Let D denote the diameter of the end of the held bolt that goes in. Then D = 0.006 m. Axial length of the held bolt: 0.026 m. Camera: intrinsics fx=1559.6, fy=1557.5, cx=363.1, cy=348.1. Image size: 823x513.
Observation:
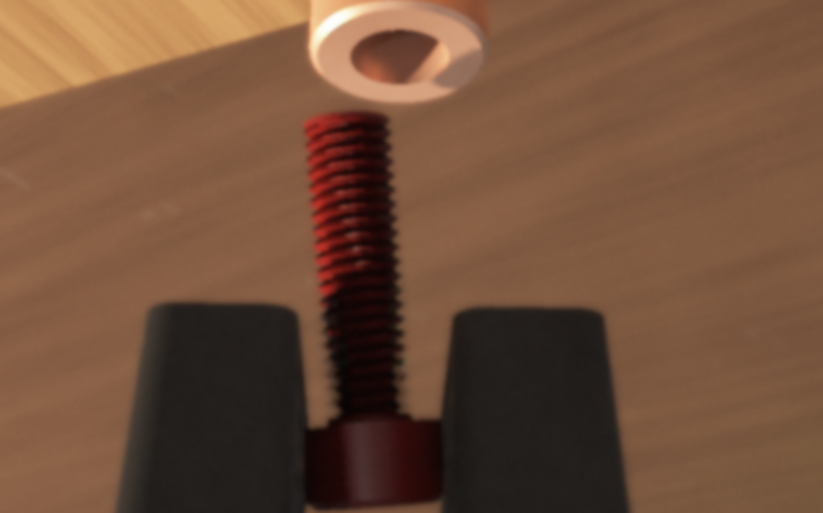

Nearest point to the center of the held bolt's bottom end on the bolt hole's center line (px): (399, 109)
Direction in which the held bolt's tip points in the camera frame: [-0.08, -0.99, 0.07]
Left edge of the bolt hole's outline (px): (350, 57)
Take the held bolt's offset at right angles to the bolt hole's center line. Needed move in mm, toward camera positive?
1.4 mm
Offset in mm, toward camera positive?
-1.4 mm
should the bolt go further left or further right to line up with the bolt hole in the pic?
further right
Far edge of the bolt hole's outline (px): (398, 84)
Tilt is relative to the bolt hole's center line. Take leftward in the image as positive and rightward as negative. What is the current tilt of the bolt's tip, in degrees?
5°
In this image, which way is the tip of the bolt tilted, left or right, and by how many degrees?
Left, 5 degrees
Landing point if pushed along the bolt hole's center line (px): (348, 68)
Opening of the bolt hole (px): (399, 57)
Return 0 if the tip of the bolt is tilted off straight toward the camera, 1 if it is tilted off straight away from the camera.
0
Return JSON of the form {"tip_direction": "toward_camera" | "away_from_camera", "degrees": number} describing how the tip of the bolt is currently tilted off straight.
{"tip_direction": "toward_camera", "degrees": 19}
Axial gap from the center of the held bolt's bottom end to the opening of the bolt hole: 4.0 mm
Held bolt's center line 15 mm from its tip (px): (364, 343)
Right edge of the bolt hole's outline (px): (448, 58)
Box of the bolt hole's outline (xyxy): [350, 29, 448, 84]
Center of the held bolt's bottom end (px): (347, 119)
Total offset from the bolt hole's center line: 3.7 mm
